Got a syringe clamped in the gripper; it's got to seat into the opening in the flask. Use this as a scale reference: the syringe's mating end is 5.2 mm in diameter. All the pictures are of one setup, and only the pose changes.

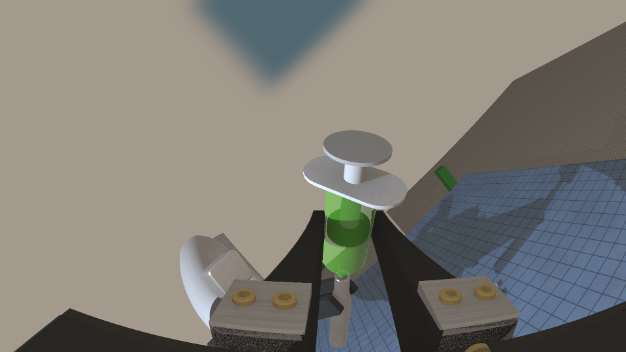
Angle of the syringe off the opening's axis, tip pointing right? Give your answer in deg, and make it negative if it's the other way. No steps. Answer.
-3
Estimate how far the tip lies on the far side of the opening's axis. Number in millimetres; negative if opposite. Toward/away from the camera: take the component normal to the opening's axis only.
-1.4
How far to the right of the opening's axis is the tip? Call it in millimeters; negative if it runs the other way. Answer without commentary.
-0.5

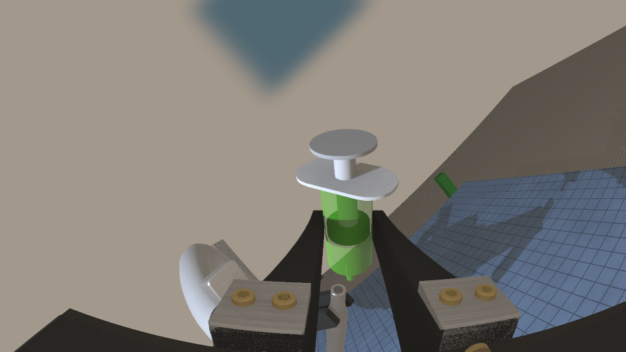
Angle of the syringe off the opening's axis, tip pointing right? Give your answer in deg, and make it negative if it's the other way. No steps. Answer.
5
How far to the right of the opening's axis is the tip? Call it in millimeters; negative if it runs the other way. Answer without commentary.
6.3

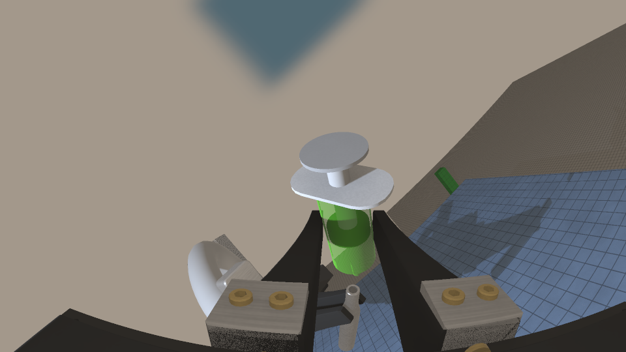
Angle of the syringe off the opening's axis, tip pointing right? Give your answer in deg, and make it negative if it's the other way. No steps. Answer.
9
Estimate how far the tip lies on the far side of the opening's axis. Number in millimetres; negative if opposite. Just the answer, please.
-6.8
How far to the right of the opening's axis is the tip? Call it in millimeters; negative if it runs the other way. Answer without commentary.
1.1

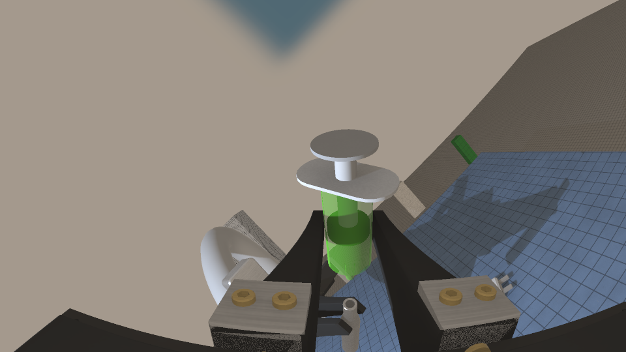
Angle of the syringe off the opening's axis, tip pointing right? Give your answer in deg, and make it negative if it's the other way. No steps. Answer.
0
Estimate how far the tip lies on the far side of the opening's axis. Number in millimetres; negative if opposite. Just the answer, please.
3.9
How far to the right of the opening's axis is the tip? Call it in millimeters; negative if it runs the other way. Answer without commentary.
0.2

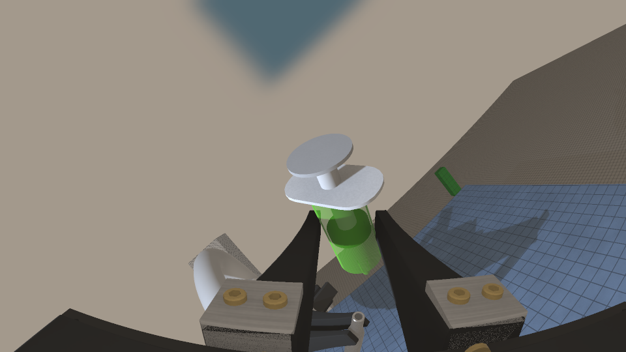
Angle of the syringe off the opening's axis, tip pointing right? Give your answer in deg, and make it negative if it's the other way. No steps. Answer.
17
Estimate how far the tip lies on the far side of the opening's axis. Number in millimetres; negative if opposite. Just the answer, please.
-2.1
